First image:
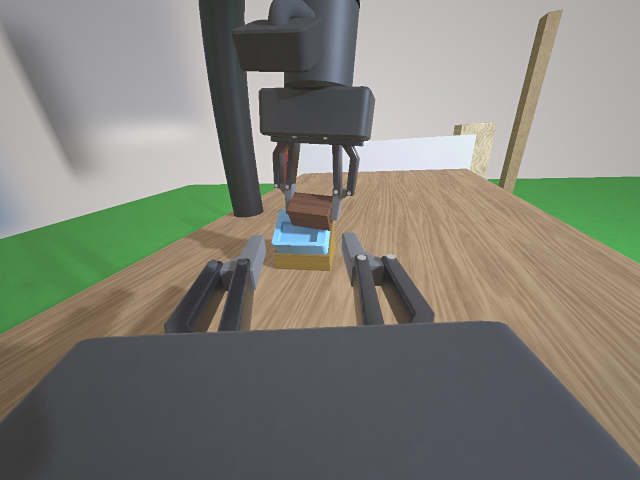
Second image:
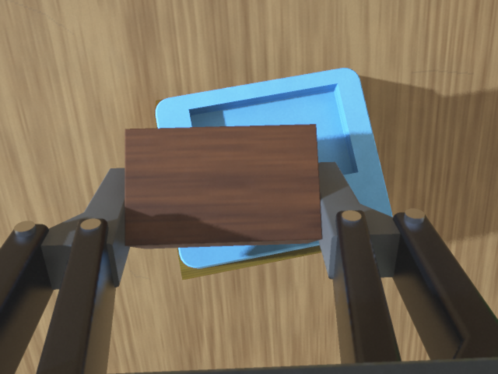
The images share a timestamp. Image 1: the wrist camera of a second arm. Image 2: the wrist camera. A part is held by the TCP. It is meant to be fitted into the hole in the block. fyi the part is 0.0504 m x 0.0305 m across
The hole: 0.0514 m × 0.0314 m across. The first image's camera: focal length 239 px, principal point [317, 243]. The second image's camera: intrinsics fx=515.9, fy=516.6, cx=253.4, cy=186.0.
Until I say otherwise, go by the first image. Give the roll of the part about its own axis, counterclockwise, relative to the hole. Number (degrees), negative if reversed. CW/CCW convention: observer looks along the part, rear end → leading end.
-9

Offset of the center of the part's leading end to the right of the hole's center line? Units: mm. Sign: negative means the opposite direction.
24.2

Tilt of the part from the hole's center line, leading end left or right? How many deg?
Left, 1°

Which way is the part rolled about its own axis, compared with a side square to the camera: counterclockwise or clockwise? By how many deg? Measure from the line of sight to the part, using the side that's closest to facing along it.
Clockwise, 28°

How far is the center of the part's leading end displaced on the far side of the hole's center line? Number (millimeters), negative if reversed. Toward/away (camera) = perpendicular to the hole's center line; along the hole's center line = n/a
7.3

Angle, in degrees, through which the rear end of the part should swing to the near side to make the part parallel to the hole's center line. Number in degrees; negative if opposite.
1
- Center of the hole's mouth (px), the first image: [298, 231]
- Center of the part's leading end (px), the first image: [314, 218]
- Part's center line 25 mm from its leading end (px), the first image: [310, 206]
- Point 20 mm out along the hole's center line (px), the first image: [294, 222]
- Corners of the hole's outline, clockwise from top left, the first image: [282, 221], [319, 221], [316, 241], [277, 241]
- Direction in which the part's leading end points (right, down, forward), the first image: [0.15, 0.53, 0.84]
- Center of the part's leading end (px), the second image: [225, 197]
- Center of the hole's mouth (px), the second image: [273, 140]
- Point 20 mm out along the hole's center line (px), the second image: [278, 123]
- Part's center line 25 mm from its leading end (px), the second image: [223, 186]
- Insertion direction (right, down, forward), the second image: [-0.04, 0.17, 0.98]
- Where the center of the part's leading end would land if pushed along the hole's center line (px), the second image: [225, 199]
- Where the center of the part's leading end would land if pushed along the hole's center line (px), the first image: [314, 220]

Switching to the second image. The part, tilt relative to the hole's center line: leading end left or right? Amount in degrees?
Right, 1°
